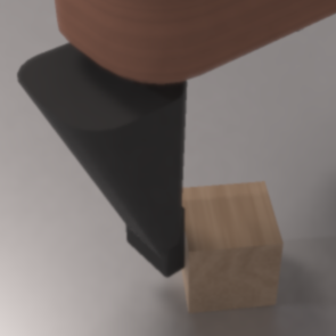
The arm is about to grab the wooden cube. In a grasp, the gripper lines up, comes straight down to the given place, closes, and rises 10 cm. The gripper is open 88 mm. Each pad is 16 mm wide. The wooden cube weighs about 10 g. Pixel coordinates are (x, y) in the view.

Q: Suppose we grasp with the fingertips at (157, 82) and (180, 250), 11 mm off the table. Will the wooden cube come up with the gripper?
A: No.
